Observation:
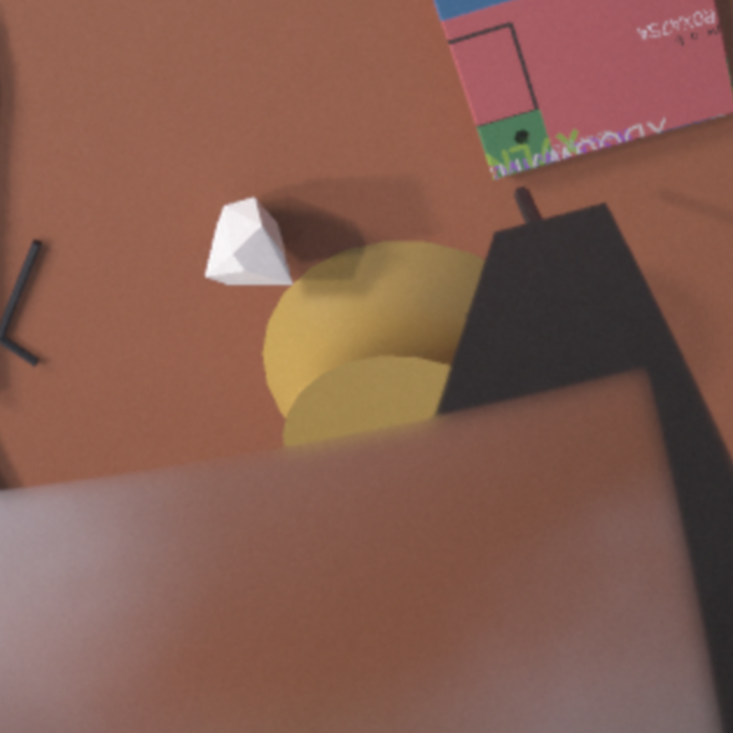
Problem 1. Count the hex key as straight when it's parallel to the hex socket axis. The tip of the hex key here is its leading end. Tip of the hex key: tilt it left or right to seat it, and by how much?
Right by 5.8°
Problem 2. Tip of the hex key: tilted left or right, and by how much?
Left by 5.8°
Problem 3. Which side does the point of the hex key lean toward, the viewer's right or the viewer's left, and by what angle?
The viewer's left, 5.8°
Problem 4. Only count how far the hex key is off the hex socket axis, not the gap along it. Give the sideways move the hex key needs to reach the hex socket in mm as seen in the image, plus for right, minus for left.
+1.9 mm
